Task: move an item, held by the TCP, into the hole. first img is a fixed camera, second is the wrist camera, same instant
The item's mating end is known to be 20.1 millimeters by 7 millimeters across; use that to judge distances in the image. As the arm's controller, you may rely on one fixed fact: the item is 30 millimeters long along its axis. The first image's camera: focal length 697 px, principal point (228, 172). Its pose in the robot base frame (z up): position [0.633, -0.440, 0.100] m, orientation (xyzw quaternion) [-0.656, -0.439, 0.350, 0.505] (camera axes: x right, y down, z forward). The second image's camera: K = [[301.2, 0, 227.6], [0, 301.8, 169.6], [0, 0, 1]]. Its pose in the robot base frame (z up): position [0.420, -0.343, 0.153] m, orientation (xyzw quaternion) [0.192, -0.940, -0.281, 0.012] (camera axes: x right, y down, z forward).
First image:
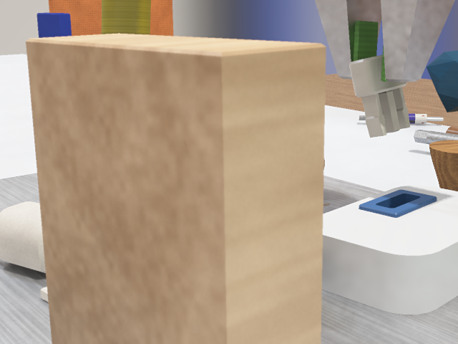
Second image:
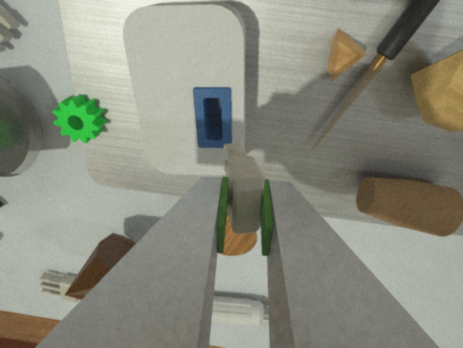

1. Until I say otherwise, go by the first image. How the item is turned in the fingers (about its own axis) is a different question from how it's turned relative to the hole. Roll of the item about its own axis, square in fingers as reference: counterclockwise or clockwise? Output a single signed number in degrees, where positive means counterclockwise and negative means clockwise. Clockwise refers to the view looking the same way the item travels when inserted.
1
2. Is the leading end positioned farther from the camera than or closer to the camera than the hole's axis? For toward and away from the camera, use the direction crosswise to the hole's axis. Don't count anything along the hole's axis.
farther
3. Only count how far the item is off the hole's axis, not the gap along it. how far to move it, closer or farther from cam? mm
closer, 13.2 mm
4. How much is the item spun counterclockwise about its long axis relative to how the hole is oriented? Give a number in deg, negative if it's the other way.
-3
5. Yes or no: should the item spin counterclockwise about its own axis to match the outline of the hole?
yes
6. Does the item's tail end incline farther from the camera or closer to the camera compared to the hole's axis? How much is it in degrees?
6° farther
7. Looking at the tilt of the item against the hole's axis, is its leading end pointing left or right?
right
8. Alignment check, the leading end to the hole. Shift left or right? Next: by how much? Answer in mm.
4.3 mm right
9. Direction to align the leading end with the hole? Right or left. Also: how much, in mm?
4.3 mm right
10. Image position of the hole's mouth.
(398, 200)
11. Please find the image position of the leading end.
(390, 132)
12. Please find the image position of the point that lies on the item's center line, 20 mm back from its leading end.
(380, 82)
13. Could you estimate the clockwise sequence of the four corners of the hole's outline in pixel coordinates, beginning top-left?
(373, 204), (403, 192), (422, 196), (392, 208)
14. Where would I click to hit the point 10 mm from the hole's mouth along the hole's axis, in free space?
(399, 175)
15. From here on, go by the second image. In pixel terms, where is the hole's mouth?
(213, 119)
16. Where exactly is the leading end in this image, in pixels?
(232, 163)
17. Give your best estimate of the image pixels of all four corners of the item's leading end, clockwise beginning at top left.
(224, 144), (241, 143), (239, 181), (223, 182)
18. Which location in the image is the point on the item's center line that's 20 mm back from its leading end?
(242, 189)
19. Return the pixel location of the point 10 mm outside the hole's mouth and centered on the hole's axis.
(210, 128)
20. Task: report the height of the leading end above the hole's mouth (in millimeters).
24.2
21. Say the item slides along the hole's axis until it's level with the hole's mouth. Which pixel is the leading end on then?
(235, 137)
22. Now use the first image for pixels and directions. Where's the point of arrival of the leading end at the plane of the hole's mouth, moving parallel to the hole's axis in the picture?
(387, 190)
